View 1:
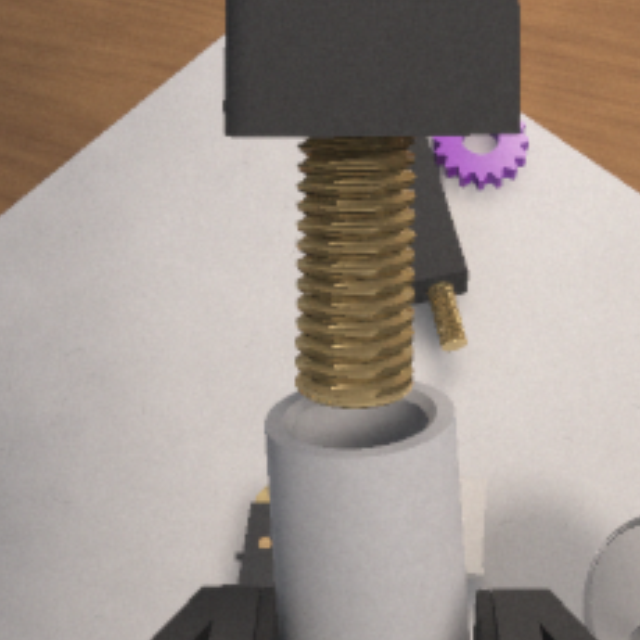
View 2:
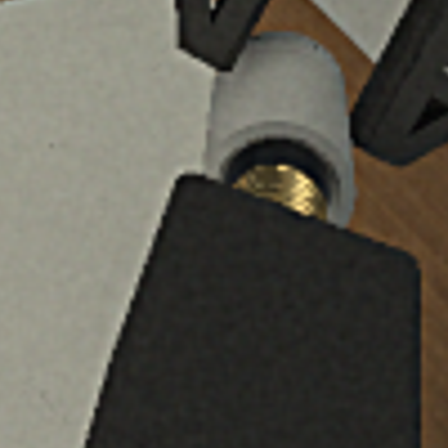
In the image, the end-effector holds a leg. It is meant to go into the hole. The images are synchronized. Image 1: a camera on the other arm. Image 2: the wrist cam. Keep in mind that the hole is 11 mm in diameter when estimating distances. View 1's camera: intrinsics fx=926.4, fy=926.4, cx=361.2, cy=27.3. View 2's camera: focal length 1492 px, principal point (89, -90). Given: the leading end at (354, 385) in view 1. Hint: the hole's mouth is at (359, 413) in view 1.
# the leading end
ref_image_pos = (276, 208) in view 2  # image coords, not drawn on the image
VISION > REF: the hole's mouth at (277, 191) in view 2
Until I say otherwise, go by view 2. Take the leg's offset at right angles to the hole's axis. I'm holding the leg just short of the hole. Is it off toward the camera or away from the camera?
It's off away from the camera.
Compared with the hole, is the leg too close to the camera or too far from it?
Too far
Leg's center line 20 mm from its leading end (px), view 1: (356, 142)
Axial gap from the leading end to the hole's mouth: 2.0 mm
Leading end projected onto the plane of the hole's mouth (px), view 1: (355, 409)
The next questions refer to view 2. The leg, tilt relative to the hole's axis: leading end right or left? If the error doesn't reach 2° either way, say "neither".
Right
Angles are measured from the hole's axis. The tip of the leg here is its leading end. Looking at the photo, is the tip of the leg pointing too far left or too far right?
It's pointing too far right.
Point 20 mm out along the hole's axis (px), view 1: (343, 167)
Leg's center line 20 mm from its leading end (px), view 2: (261, 308)
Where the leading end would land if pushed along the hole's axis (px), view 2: (276, 199)
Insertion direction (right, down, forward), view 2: [0.12, -0.28, 0.95]
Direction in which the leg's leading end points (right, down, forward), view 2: [0.19, -0.24, 0.95]
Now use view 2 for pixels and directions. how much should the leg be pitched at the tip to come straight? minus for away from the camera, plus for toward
+2°
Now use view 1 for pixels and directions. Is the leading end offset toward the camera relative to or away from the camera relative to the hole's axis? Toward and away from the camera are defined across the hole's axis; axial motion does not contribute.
Away
